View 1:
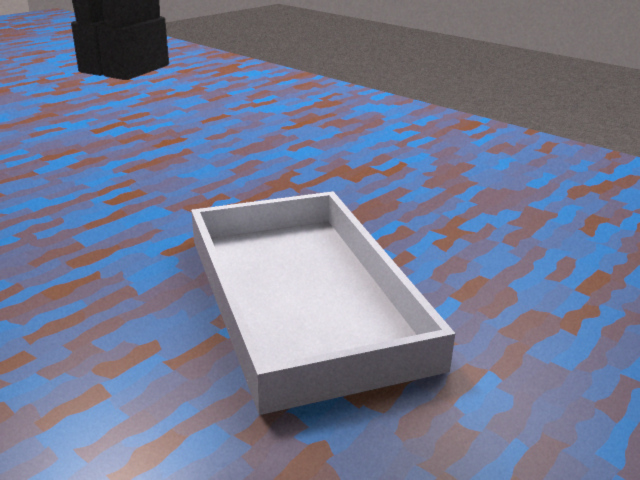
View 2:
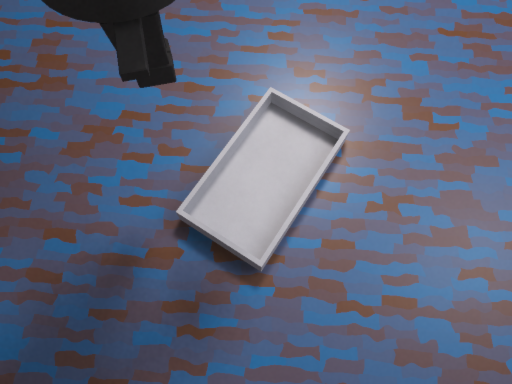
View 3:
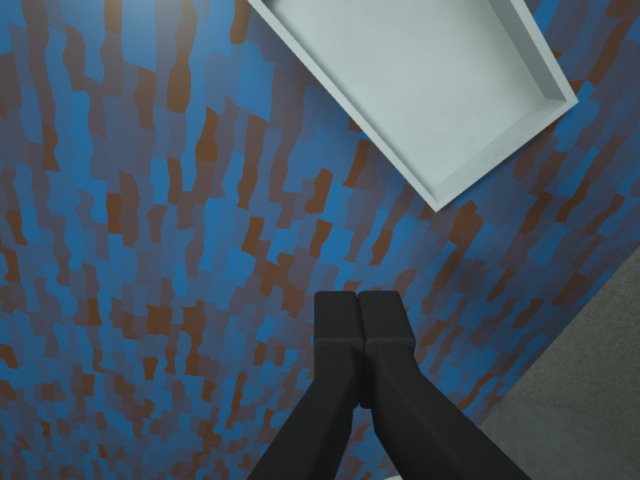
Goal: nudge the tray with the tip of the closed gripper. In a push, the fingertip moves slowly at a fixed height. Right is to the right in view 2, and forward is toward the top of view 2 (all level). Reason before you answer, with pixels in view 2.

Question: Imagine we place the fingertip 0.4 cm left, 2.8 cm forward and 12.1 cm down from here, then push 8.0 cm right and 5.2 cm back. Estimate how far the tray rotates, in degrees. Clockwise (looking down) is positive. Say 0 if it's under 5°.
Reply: Center of mass: (265, 175)
Path: (182, 128) to (268, 179)
Looking along the push, its line passes 0.1 cm right of the center of mass.
That leaves almost no lever to turn it.
Answer: 0
